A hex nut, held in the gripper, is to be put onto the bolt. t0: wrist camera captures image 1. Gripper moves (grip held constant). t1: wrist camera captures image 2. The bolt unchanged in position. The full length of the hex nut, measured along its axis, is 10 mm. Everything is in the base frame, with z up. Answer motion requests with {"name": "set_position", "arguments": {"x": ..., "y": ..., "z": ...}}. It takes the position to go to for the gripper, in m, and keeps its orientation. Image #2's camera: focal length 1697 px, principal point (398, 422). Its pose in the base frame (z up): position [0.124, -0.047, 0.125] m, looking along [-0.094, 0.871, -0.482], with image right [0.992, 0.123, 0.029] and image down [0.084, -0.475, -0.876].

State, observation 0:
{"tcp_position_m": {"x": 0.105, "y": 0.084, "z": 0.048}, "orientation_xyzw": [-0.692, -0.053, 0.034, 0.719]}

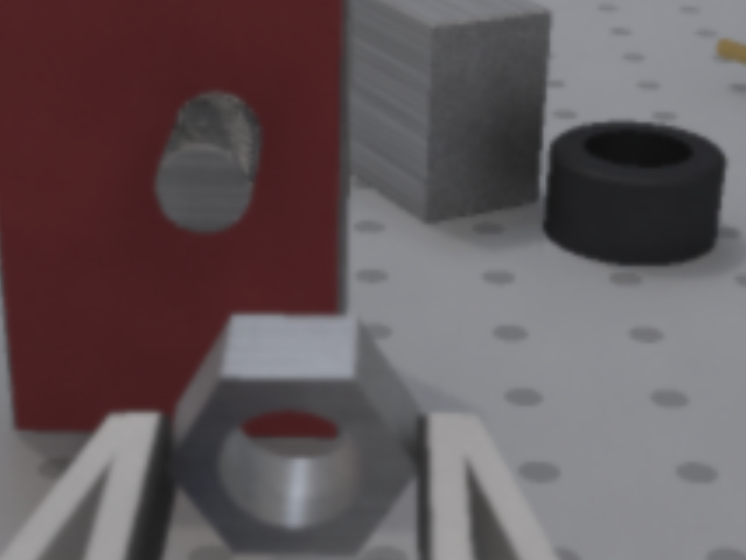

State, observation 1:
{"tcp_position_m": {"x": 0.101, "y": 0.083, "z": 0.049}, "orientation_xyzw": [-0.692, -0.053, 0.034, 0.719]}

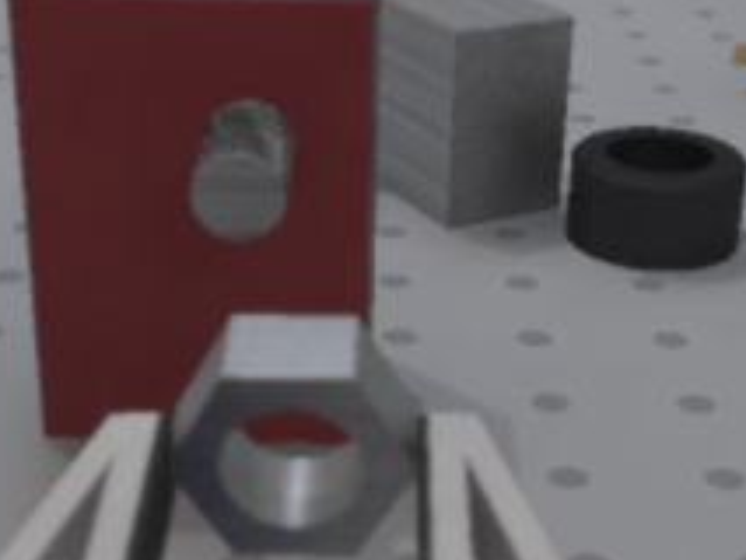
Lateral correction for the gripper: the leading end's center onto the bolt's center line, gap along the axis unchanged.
{"name": "set_position", "arguments": {"x": 0.091, "y": 0.082, "z": 0.046}}
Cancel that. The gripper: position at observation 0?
{"x": 0.105, "y": 0.084, "z": 0.048}
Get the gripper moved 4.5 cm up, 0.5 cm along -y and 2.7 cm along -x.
{"name": "set_position", "arguments": {"x": 0.074, "y": 0.078, "z": 0.094}}
